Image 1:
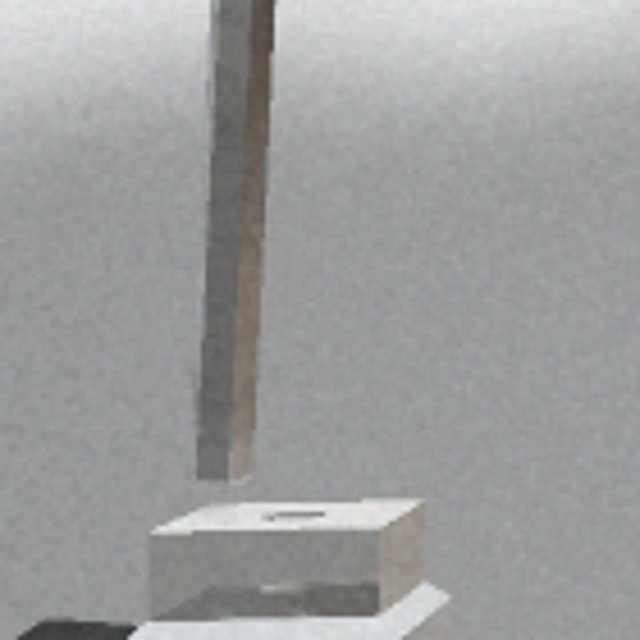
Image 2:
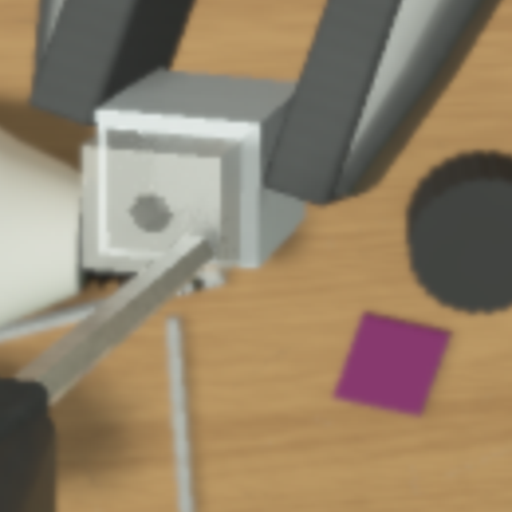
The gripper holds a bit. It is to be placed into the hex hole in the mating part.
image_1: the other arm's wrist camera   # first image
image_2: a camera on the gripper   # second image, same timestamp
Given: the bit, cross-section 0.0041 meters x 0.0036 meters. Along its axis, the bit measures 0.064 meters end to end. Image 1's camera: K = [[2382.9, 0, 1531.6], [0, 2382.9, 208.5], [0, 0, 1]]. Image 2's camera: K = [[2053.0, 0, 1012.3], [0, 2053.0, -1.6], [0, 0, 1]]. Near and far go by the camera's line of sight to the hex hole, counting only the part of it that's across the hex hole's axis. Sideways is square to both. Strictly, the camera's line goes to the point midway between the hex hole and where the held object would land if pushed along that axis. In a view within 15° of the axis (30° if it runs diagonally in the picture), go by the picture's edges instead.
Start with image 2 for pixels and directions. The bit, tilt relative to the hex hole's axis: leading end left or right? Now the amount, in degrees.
2.4° right
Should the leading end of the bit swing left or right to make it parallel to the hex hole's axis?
left
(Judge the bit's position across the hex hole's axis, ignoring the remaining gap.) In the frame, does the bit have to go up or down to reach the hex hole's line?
It has to go up in the frame.
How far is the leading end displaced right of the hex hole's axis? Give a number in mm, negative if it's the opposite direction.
+5.1
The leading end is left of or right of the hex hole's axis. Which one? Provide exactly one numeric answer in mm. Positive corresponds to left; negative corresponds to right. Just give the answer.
-5.1
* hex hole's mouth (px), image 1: (293, 515)
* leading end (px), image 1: (219, 480)
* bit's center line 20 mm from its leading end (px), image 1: (233, 194)
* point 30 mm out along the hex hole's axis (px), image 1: (295, 82)
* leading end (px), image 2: (196, 251)
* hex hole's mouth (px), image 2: (151, 213)
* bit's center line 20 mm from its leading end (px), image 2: (106, 328)
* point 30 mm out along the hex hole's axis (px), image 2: (17, 330)
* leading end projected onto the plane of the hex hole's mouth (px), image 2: (204, 244)
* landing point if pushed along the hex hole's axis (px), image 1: (219, 511)
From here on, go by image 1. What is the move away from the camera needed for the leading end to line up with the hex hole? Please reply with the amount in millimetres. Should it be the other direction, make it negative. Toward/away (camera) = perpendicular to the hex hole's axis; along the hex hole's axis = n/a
-4.2
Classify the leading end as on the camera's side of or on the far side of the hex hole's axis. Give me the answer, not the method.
far side
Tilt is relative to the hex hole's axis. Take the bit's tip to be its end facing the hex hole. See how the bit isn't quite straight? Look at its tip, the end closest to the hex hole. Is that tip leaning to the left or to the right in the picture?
Left
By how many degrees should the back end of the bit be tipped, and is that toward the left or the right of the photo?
2.3°, toward the left.
